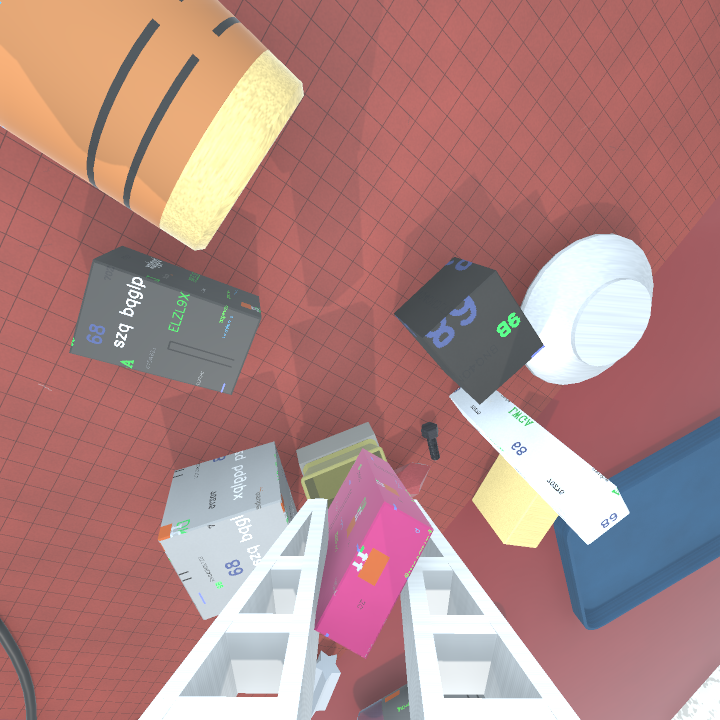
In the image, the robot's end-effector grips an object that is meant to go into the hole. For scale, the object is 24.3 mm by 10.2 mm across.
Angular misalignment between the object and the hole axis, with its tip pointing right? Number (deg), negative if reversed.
1
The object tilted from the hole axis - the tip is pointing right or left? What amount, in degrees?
right, 1 degree
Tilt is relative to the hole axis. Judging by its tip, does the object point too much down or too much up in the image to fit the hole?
up
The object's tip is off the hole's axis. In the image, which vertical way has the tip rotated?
Up
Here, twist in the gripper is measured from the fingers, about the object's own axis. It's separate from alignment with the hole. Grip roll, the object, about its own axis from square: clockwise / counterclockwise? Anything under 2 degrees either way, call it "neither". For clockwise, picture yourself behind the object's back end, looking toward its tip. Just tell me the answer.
clockwise
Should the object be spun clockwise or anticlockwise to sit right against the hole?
clockwise
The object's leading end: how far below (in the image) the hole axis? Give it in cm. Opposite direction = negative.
-0.03
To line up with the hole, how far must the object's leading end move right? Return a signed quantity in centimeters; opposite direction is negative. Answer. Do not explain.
-0.24
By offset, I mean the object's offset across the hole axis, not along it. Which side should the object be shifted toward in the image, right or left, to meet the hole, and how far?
Left, 2.4 mm
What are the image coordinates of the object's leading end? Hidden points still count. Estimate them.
(357, 487)
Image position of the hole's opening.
(349, 485)
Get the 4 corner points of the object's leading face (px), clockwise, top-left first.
(362, 447), (388, 462), (352, 527), (326, 512)
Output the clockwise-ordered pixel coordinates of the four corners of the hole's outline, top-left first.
(304, 480), (379, 450), (394, 489), (318, 521)
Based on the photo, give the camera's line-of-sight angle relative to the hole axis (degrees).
8 degrees
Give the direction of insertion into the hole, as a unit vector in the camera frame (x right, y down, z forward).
[-0.08, 0.18, 0.98]
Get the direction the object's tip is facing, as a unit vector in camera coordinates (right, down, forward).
[-0.07, 0.09, 0.99]
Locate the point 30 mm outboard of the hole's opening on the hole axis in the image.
(353, 500)
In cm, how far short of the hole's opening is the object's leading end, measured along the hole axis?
Can't tell exactly when looking along the axis: probably 0.00 to 1.40 cm. A look from the side would help.
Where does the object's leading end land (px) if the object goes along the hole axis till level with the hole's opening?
(356, 484)
